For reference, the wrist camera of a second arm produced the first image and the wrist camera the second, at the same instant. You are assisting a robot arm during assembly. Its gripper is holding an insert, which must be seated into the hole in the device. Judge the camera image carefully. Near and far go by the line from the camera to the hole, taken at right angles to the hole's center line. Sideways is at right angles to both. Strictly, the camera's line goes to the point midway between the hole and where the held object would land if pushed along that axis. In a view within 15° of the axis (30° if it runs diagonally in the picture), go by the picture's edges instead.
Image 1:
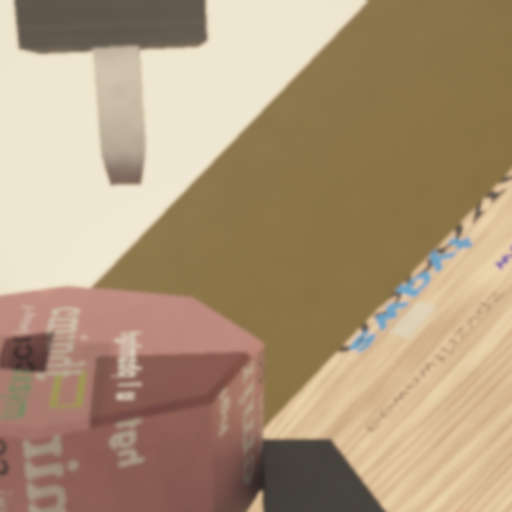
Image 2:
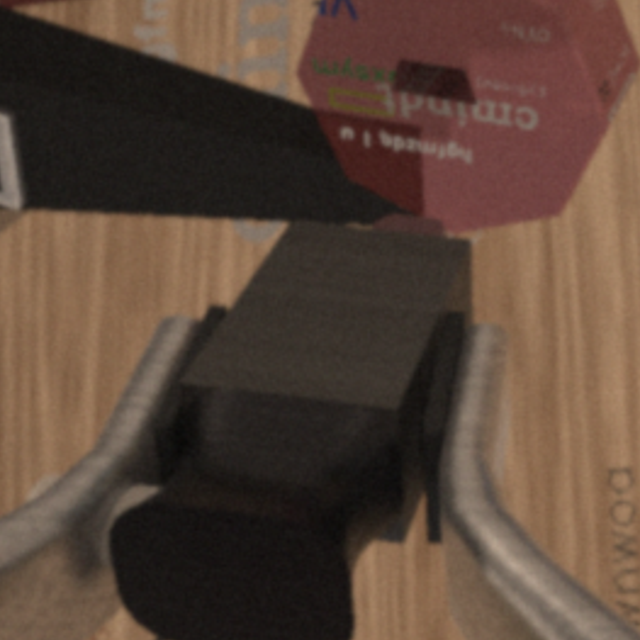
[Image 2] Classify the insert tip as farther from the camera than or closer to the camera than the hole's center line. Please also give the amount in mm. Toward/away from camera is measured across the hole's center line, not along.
6.4 mm farther
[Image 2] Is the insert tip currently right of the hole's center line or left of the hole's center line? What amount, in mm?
8.8 mm right
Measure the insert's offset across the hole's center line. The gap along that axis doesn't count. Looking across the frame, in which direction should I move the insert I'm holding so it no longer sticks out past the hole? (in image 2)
To the left.
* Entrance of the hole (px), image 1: (25,351)
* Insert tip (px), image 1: (126,182)
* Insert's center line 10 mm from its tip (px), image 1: (118,69)
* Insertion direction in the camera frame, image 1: [0.00, 0.92, 0.40]
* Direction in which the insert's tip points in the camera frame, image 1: [0.04, 0.96, 0.29]
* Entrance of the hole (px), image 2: (432,81)
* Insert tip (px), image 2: (417,227)
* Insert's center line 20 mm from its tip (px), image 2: (357,342)
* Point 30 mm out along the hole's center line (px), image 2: (314,224)
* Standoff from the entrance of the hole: 15.0 mm
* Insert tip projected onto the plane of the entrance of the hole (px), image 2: (465,157)
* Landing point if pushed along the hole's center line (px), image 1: (133,334)
